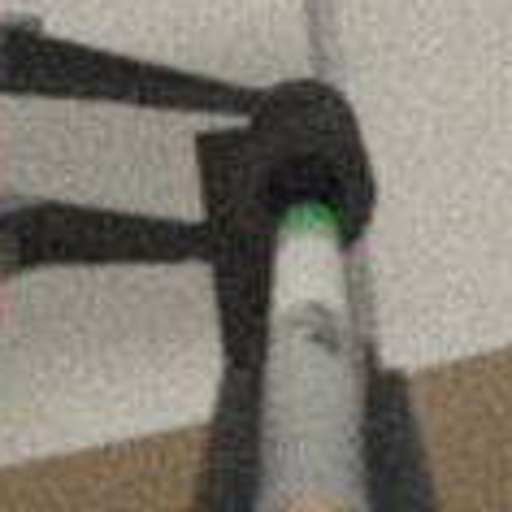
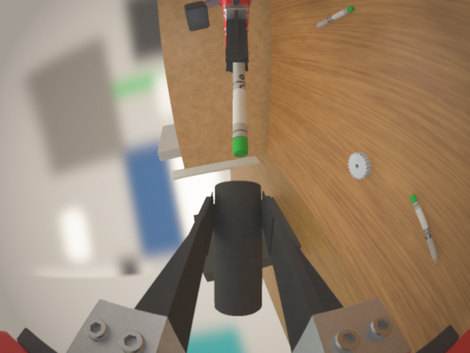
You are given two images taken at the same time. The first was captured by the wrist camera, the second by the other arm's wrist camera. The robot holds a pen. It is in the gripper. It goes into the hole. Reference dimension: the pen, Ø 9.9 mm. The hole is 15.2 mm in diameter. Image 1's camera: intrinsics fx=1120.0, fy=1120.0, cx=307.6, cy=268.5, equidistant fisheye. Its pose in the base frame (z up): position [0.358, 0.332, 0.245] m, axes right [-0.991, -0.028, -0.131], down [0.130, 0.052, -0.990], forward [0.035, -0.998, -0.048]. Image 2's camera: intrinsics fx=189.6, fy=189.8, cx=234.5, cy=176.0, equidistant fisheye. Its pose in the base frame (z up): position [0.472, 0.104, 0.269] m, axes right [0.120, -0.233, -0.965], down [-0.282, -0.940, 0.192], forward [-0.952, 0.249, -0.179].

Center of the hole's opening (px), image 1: (303, 195)
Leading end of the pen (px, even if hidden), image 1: (308, 232)
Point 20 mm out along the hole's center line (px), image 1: (302, 221)
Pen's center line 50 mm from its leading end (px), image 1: (309, 334)
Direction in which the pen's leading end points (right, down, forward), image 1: [0.00, -0.28, 0.96]
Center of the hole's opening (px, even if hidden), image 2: (237, 186)
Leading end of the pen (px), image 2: (240, 155)
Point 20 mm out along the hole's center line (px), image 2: (237, 154)
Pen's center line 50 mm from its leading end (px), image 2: (239, 94)
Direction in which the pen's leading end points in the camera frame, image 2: [0.00, 0.96, -0.28]
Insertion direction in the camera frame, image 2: [0.00, 0.96, -0.28]
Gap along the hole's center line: 20.2 mm
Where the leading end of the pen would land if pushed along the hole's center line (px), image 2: (240, 186)
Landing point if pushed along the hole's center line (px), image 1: (308, 205)

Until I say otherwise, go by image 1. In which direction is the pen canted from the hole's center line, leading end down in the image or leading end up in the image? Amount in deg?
0 degrees

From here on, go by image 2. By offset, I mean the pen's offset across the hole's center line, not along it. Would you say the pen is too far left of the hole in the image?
No

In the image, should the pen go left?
Yes
